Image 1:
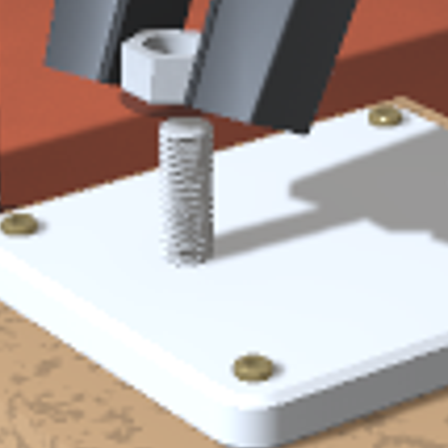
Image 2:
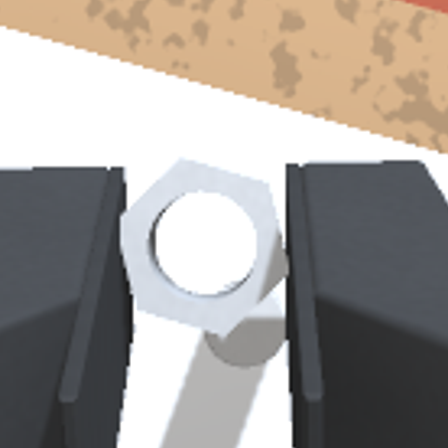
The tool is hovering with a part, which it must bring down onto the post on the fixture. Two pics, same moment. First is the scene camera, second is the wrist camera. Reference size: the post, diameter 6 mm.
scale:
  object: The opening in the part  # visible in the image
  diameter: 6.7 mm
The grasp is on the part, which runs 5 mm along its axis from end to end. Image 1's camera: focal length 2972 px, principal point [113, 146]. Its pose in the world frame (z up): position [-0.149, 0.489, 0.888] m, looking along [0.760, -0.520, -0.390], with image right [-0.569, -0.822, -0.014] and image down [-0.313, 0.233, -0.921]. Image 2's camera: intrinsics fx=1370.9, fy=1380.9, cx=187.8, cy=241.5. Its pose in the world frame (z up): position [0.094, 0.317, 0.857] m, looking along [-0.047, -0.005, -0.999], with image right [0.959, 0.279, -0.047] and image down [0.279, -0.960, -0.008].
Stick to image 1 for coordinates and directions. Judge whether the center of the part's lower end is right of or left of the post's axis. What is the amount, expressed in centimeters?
Left, 0.15 cm

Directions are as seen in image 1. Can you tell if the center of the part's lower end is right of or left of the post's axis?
Left

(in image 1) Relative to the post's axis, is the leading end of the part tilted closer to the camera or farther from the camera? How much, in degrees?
Closer, 2°

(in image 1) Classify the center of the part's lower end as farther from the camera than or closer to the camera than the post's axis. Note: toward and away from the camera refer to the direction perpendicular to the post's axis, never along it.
Closer

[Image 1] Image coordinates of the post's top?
[186, 125]

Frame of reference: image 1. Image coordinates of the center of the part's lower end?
[172, 89]

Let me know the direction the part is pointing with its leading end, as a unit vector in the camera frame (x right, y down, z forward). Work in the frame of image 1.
[-0.04, 0.93, 0.35]

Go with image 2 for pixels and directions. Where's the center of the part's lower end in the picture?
[206, 242]

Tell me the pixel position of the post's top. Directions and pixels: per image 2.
[245, 325]

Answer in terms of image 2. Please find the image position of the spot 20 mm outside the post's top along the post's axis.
[243, 345]

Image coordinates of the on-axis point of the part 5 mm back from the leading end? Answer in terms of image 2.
[202, 247]

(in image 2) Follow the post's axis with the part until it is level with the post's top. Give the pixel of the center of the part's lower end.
[209, 243]

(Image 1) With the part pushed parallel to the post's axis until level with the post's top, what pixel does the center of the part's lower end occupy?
[172, 147]

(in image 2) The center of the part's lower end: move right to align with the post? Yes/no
Yes

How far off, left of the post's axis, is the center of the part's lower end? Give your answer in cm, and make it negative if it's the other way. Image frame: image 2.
0.25
